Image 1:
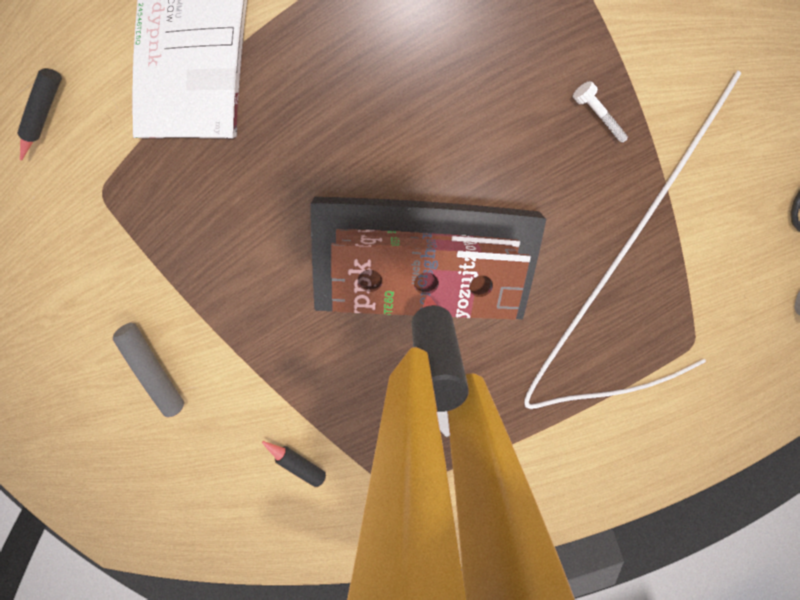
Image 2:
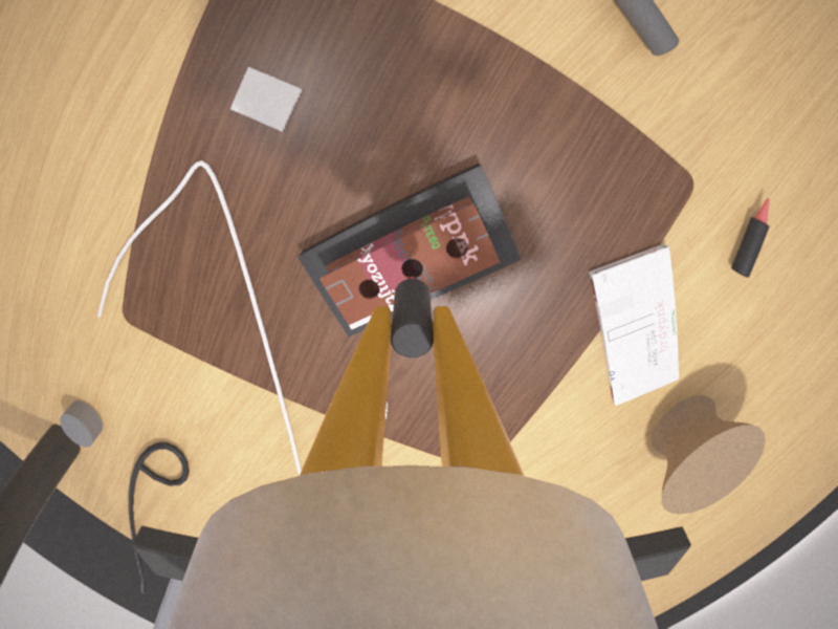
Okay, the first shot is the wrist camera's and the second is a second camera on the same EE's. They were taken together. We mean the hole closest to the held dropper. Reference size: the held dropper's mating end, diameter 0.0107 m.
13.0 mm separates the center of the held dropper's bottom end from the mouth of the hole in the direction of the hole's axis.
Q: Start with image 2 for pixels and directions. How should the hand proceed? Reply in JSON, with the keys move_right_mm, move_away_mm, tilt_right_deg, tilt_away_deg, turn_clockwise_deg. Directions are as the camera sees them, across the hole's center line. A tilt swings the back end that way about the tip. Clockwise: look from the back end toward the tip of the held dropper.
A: {"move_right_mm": 0.0, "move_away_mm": 0.0, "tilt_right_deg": 0, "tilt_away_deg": 0, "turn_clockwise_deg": 0}
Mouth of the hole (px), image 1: (426, 283)
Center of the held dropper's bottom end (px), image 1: (428, 298)
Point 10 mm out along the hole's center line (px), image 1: (428, 294)
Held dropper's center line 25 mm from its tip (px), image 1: (433, 333)
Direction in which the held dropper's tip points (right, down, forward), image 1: [-0.02, -0.51, 0.86]
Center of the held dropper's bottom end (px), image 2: (412, 278)
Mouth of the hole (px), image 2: (412, 269)
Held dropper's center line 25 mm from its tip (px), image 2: (412, 301)
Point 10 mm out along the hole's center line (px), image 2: (412, 276)
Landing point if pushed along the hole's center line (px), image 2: (412, 269)
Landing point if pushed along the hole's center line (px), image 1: (426, 283)
